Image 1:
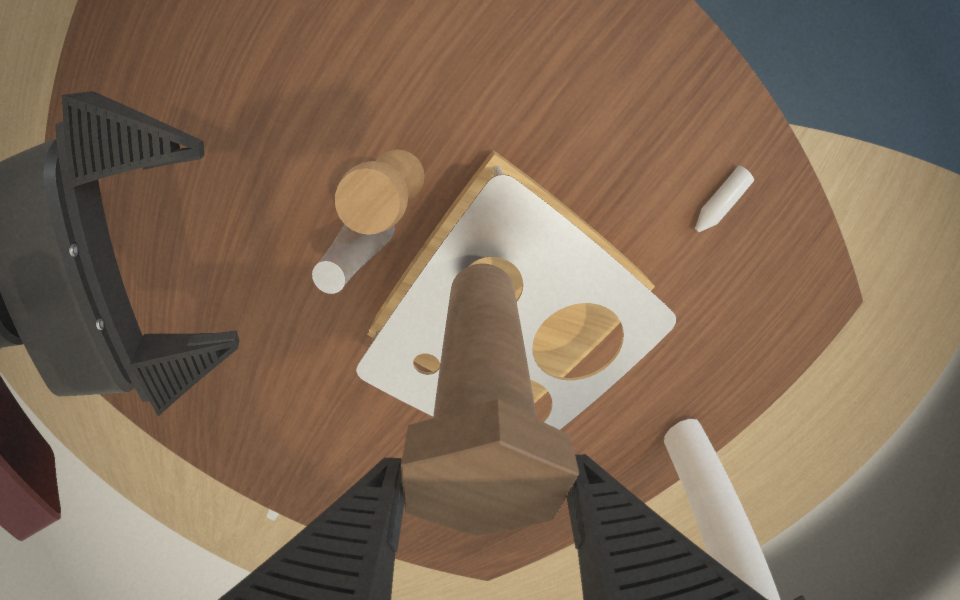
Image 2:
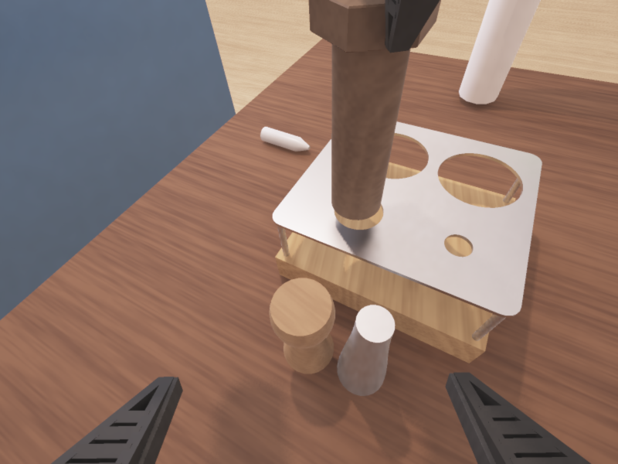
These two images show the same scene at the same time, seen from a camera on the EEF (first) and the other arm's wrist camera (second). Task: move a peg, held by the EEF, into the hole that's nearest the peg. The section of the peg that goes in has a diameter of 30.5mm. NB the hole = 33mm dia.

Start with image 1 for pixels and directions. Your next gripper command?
Move the peg 5 mm right and 4 mm farther from the camera. Then push it straight in.
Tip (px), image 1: (482, 292)
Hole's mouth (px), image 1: (491, 286)
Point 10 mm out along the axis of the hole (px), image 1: (492, 295)
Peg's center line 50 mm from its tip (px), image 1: (483, 357)
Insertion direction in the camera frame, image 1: [0.00, -0.48, 0.88]
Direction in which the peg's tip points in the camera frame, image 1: [0.00, -0.48, 0.88]
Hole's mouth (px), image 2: (358, 210)
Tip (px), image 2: (355, 201)
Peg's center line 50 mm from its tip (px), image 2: (362, 131)
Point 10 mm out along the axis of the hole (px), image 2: (359, 199)
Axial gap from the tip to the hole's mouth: 15 mm
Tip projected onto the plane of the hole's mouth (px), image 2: (354, 216)
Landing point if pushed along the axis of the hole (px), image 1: (482, 279)
